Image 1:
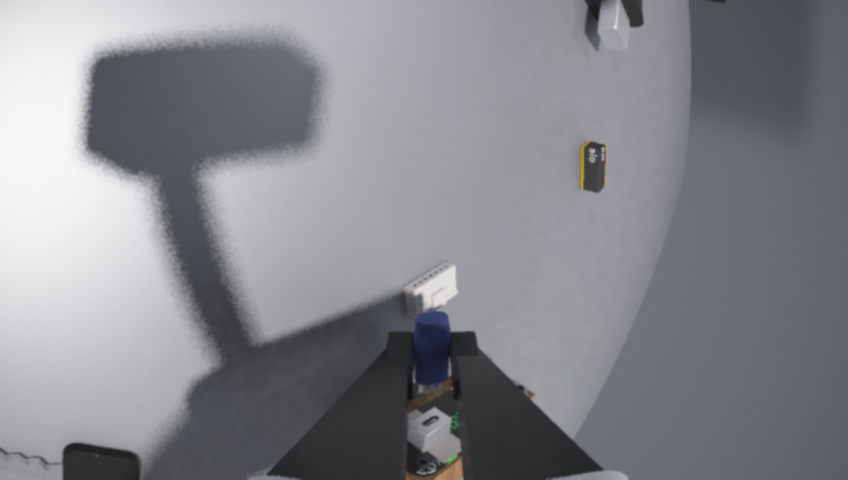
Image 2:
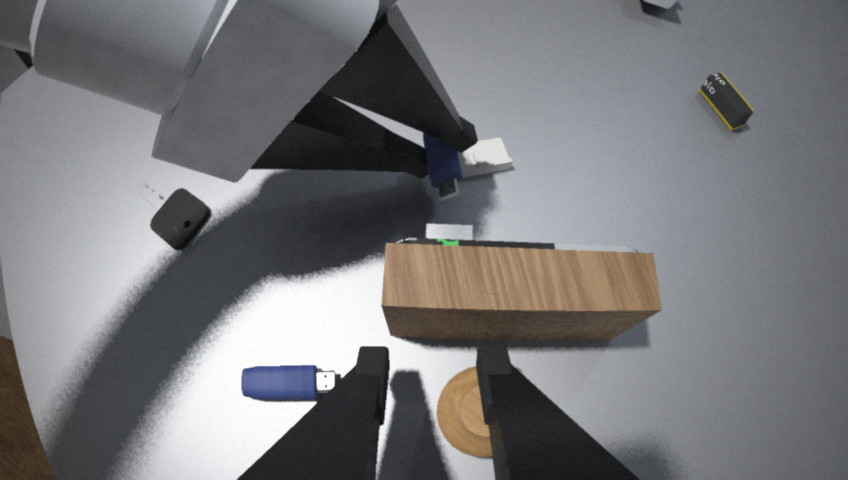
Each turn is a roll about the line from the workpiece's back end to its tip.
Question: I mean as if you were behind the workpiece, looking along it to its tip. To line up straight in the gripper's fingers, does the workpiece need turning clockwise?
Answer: Yes
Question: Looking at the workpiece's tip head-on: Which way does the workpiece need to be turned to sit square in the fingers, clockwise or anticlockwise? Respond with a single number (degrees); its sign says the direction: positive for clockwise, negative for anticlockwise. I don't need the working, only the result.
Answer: -15.9
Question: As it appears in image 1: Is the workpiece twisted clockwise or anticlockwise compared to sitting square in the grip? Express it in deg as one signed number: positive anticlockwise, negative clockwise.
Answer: +15.9
